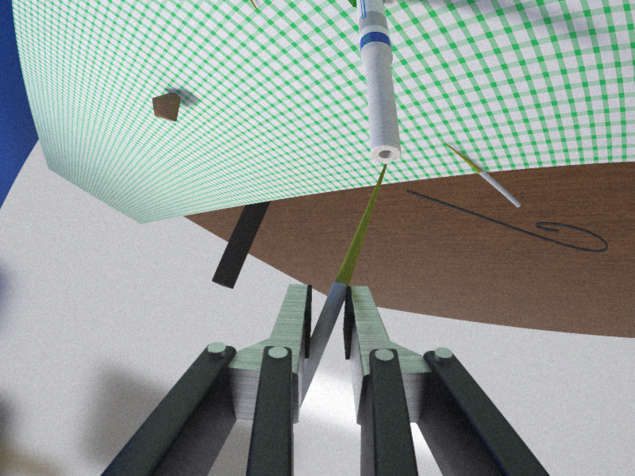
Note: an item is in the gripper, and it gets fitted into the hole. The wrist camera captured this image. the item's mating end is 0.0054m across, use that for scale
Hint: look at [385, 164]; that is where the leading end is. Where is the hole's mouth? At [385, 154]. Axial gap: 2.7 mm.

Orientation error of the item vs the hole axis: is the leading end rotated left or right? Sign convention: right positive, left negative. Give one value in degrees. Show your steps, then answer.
Leading end at [385, 164]
50 mm back along its center line: [345, 273]
If it were straight, that would be at [390, 281]
The difference has a component of 43.7 px left
At about 2.69 px/mm, that's 43.7 / 2.69 = 16.2 mm
Its back end leans asin(16.2 / 50) = 19° that way, so its leading end points right
Answer: 19
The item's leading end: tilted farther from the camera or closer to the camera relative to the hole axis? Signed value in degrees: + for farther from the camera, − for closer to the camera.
5
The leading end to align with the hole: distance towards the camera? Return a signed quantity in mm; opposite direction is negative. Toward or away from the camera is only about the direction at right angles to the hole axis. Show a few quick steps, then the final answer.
Leading end at [385, 164], hole at [385, 154]
Gap along the axis ≈ 2.7 mm
Pushed straight in, it lands at [385, 159]
Its miss has a component of 5.0 px farther from the camera
Scale that way ≈ 1.26 px/mm
Offset = 5.0 / 1.26 = 4.0 mm
Answer: 4.0
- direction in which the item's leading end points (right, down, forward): [0.37, -0.88, 0.30]
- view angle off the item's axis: 57 degrees
